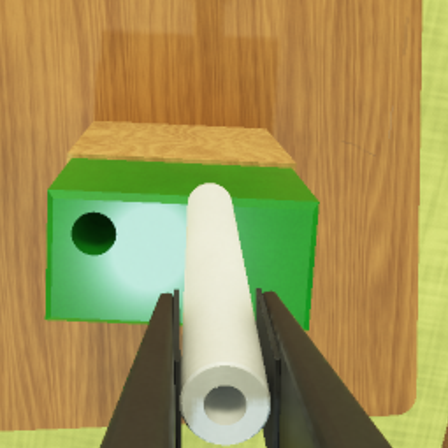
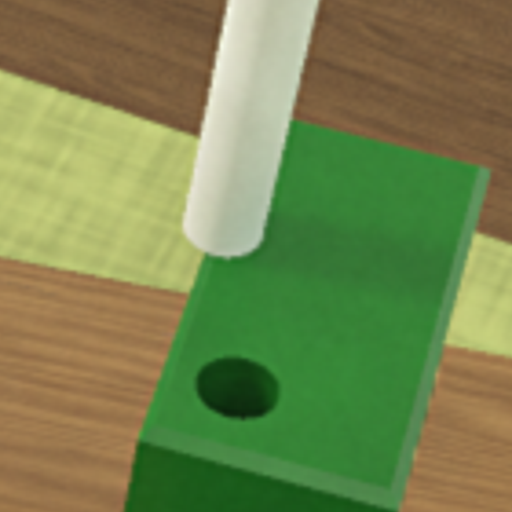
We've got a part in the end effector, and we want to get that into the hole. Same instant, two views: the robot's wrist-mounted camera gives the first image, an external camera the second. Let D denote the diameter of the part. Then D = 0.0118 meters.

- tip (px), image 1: (209, 205)
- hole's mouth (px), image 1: (93, 233)
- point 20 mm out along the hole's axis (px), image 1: (83, 261)
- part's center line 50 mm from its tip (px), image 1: (215, 283)
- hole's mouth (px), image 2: (237, 387)
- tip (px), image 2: (223, 228)
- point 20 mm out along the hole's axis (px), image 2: (260, 288)
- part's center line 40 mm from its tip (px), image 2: (268, 24)
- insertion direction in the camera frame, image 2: [-0.03, 0.63, 0.77]
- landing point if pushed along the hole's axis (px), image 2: (222, 229)
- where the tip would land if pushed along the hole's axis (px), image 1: (209, 204)

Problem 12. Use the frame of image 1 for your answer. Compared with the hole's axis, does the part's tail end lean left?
yes

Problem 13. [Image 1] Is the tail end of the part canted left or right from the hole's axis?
left

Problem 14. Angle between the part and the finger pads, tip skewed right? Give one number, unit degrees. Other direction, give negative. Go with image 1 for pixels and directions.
2.0

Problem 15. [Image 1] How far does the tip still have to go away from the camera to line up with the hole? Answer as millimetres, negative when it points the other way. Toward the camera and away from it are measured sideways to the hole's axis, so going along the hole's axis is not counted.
11.5

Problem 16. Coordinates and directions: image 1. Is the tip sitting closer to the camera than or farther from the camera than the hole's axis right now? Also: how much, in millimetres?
closer, 11.5 mm

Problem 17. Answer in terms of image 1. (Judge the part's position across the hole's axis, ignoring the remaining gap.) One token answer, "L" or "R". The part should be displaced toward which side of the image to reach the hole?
L

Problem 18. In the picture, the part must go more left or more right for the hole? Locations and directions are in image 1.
More left

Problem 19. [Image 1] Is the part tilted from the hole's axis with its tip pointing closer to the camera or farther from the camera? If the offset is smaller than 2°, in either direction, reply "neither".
neither

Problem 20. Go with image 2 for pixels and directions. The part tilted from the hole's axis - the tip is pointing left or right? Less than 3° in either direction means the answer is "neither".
neither
